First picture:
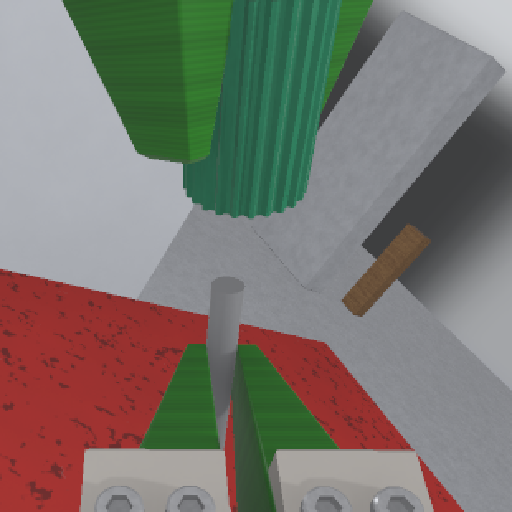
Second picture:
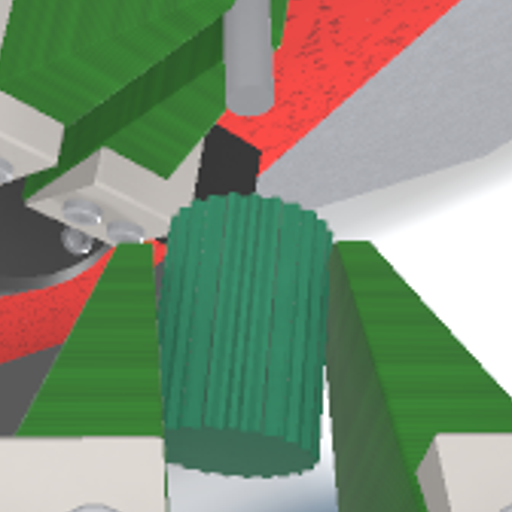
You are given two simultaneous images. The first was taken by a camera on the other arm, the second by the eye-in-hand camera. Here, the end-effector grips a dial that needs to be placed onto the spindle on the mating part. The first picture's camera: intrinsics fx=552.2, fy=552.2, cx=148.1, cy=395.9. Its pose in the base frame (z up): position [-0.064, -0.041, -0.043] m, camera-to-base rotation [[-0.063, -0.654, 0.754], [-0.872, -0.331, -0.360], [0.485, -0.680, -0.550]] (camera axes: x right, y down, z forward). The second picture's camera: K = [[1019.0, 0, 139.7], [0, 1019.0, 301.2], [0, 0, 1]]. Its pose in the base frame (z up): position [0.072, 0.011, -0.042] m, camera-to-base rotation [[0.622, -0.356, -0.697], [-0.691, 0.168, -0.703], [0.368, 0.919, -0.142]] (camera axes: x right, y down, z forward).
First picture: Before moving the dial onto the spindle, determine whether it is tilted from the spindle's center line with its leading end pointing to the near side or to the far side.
far side
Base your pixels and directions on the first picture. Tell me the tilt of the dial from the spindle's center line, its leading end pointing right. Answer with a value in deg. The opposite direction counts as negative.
1
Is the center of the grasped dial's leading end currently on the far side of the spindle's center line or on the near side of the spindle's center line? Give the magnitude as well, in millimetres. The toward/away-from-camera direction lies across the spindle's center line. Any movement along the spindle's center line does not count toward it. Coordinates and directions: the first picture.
1.0 mm to the near side
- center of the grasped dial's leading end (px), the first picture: (244, 185)
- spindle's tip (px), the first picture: (228, 285)
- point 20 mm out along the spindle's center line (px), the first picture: (242, 151)
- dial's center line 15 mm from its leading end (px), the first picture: (255, 62)
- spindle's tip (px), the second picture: (250, 101)
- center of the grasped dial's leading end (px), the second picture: (250, 234)
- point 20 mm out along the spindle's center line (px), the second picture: (256, 264)
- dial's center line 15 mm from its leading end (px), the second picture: (236, 373)
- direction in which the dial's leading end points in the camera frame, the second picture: [0.13, -0.91, 0.40]
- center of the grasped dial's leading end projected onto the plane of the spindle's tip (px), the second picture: (246, 108)
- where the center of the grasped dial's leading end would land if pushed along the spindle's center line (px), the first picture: (232, 288)
